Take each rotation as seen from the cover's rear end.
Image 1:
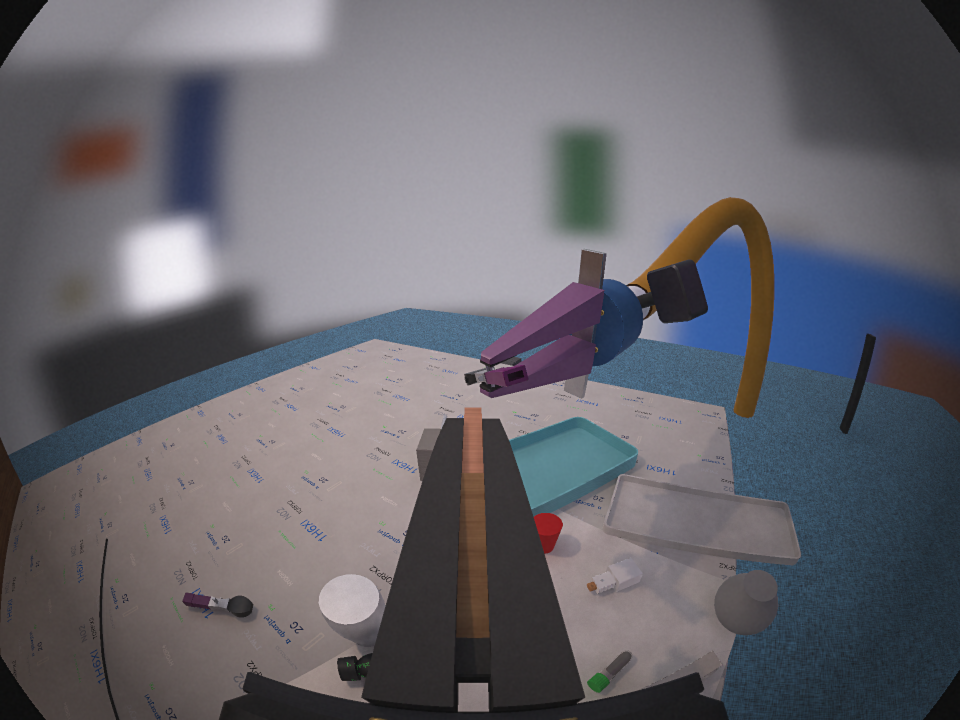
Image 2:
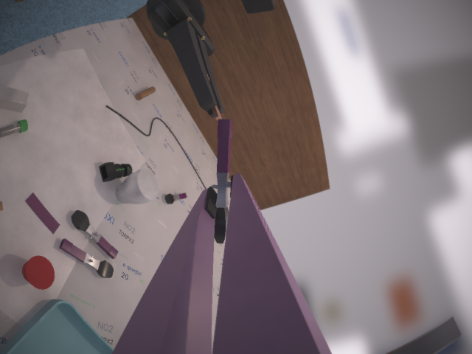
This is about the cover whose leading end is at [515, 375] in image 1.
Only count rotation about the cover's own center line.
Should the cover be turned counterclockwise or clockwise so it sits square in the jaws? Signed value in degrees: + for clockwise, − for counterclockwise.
-9
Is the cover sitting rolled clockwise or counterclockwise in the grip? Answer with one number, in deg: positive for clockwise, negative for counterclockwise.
+9
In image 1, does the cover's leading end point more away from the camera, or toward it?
toward
